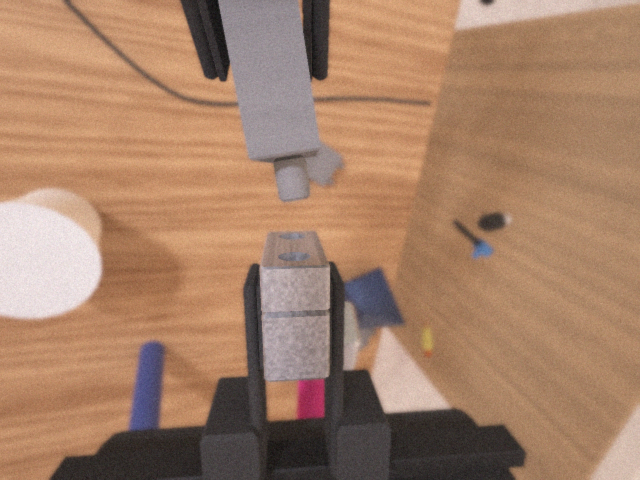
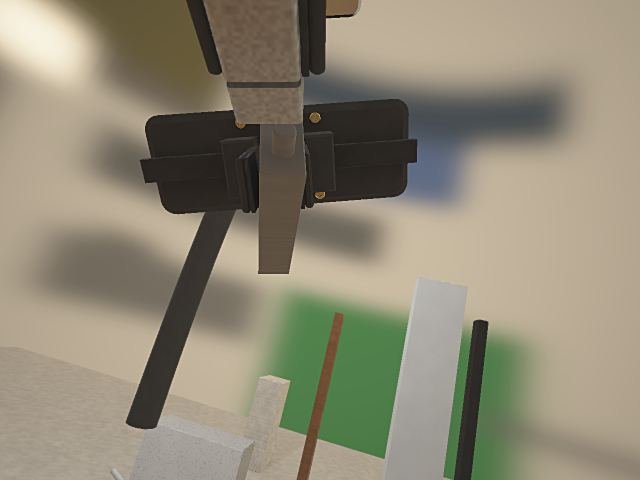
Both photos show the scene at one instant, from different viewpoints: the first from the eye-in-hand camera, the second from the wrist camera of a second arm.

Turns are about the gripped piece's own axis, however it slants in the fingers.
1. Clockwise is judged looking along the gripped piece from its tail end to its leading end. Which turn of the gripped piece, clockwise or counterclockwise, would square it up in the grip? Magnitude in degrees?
1.1 deg clockwise
